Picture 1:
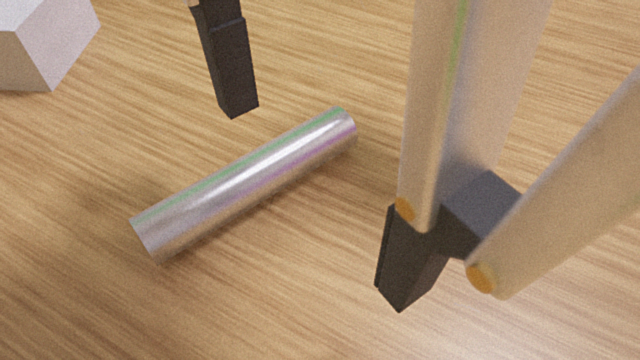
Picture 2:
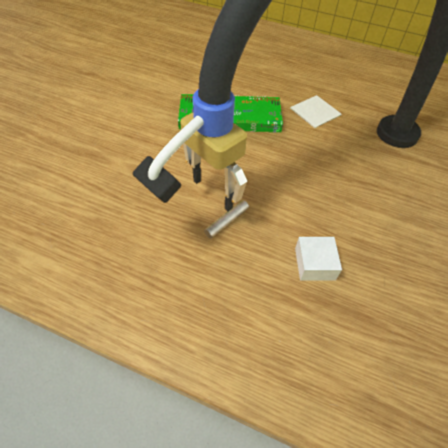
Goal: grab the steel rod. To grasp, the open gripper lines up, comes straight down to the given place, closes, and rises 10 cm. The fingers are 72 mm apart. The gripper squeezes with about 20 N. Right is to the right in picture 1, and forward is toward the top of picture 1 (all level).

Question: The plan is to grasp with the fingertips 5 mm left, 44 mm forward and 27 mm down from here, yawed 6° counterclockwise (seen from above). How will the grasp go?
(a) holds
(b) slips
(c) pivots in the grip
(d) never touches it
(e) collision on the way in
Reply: b
